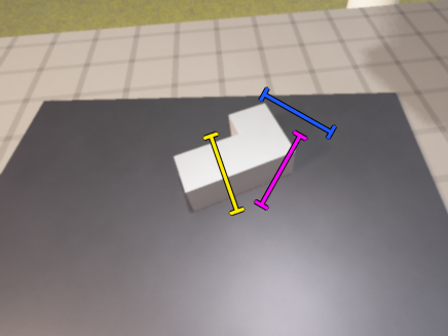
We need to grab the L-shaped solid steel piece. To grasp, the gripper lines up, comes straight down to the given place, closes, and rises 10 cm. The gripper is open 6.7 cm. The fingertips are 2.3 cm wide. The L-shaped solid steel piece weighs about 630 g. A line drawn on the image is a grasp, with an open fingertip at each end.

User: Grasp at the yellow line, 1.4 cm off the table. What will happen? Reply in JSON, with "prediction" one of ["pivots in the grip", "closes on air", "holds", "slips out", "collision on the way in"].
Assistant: {"prediction": "holds"}
